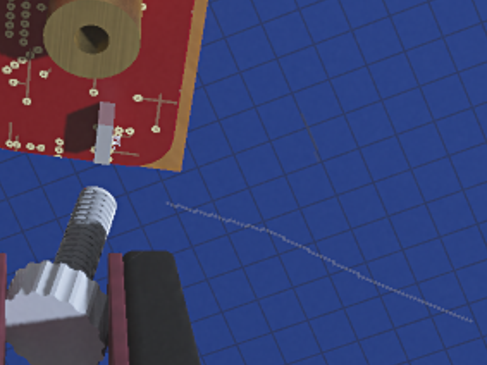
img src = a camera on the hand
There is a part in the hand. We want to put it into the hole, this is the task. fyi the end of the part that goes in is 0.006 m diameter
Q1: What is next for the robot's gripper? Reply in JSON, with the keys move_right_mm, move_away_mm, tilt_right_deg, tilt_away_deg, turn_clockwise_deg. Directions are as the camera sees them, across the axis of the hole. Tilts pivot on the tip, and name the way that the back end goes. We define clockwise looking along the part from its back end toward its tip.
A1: {"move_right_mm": -3.5, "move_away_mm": -2.1, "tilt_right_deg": 12, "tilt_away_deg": 0, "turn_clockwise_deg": 0}
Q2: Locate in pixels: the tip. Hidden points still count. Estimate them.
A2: (97, 200)
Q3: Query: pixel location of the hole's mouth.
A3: (91, 39)
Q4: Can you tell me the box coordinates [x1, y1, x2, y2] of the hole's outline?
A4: [73, 25, 109, 54]
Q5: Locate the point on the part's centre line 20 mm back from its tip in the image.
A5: (55, 319)
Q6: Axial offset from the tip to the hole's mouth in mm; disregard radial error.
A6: 33.4 mm
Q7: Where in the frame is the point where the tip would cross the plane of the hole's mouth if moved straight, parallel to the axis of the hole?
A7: (110, 51)
